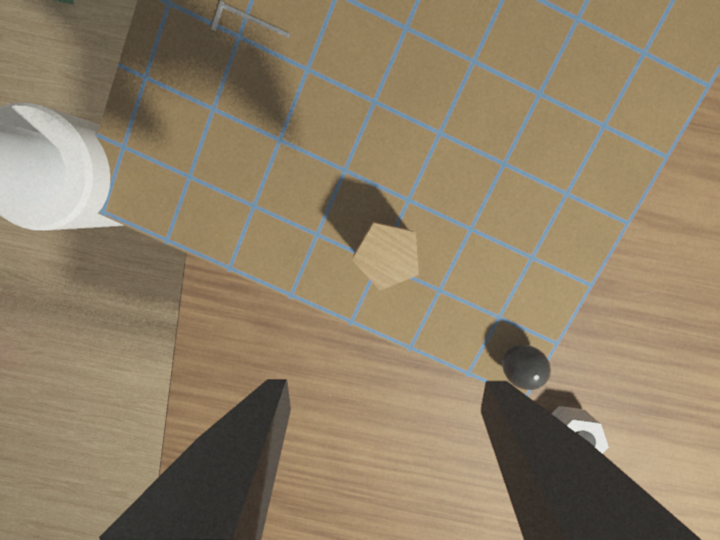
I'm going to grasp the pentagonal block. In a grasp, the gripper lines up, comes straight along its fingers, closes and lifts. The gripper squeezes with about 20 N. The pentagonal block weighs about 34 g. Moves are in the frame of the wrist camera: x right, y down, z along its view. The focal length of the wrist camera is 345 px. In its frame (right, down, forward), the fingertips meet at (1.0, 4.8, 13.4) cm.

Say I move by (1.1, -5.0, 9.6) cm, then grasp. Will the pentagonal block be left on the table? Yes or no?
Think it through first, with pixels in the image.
Open fingertips: (334, 267) and (447, 267)
Their height above the table: 4.5 cm
Way in: clear.
Between the pads: nothing. They close 0.3 cm short of it.
Answer: Yes

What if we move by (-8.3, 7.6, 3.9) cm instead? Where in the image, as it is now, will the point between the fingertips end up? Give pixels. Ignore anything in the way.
(213, 519)

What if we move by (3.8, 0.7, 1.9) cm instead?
(468, 395)

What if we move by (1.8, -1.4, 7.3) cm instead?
(406, 326)

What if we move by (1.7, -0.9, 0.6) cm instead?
(426, 367)
